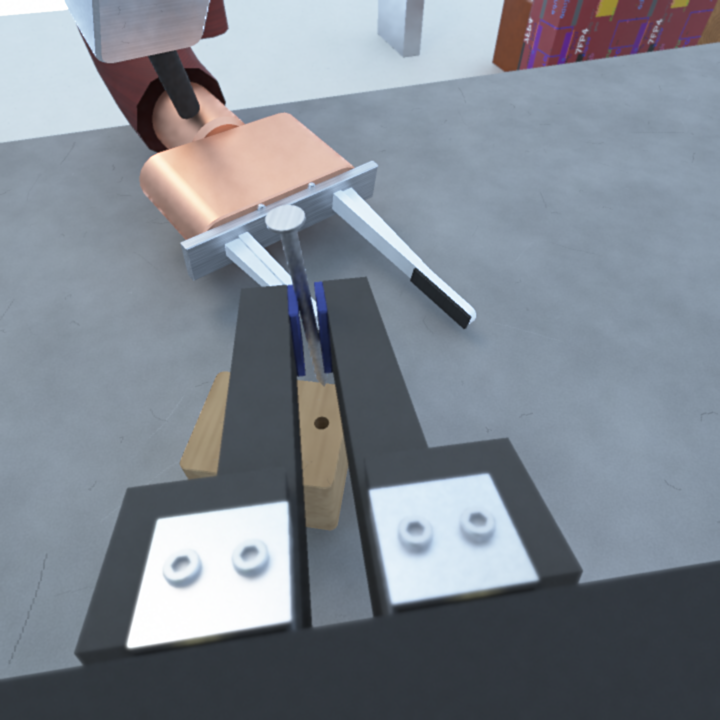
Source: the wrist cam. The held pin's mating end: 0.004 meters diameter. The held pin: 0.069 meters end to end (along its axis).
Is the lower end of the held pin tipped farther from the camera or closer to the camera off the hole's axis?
farther
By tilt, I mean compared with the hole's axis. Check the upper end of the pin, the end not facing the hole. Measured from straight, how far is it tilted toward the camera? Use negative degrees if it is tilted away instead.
3°
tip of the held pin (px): (324, 385)
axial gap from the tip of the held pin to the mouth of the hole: 18.6 mm
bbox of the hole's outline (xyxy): [314, 416, 329, 429]
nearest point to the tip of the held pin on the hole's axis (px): (318, 393)
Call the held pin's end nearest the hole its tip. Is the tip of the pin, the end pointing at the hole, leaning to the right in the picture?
Yes
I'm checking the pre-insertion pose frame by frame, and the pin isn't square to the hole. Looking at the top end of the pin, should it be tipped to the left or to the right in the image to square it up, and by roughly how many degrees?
To the right, about 4°
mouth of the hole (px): (321, 423)
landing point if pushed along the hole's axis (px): (326, 415)
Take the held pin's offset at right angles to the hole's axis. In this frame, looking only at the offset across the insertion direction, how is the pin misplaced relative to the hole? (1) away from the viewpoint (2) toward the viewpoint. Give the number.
1
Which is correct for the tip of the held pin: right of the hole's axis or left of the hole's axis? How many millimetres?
2.1 mm right
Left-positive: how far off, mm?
-2.1 mm
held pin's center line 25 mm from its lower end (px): (313, 340)
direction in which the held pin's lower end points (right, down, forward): [0.07, 0.59, 0.81]
